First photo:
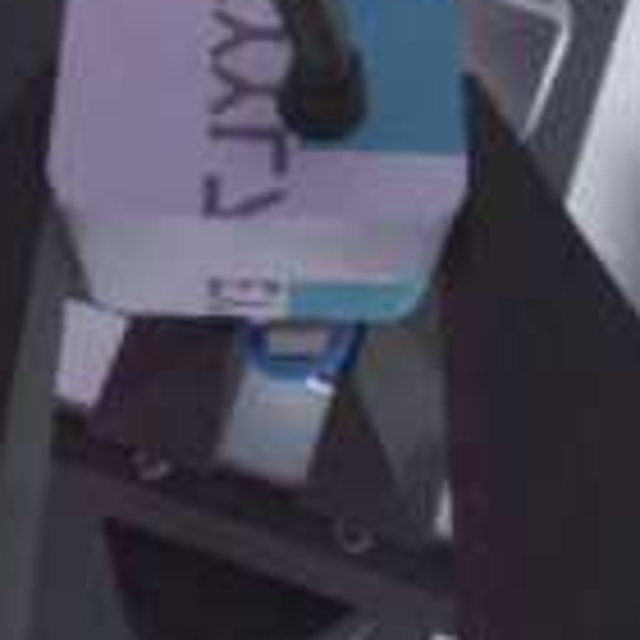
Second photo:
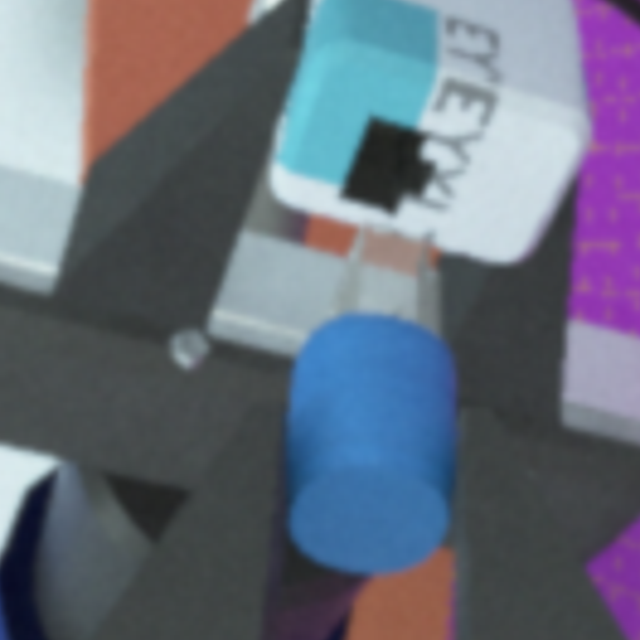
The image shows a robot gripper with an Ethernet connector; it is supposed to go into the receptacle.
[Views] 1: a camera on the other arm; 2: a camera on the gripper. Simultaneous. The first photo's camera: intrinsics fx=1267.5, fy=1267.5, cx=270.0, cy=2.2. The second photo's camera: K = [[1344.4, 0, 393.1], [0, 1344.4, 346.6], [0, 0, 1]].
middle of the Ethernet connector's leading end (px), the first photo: [299, 277]
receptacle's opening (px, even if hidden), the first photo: [305, 221]
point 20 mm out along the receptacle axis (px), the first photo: [297, 283]
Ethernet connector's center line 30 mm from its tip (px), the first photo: [293, 329]
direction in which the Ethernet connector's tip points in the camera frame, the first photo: [0.00, -0.42, -0.91]
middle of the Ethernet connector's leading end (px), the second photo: [377, 272]
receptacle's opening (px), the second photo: [382, 166]
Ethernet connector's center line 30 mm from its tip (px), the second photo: [370, 488]
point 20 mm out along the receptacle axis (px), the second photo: [377, 288]
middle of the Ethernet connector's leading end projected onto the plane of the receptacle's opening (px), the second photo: [382, 165]
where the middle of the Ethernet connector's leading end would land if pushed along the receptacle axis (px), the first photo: [306, 221]

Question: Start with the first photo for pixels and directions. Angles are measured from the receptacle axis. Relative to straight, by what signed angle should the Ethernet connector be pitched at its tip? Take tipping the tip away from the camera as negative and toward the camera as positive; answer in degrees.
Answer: -4.6°

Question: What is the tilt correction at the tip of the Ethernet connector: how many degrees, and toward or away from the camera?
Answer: 4.6° away from the camera

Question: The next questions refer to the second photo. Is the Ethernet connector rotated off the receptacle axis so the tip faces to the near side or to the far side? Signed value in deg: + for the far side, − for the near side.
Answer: 4.6

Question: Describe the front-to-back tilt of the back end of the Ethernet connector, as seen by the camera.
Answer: Leaning toward the camera
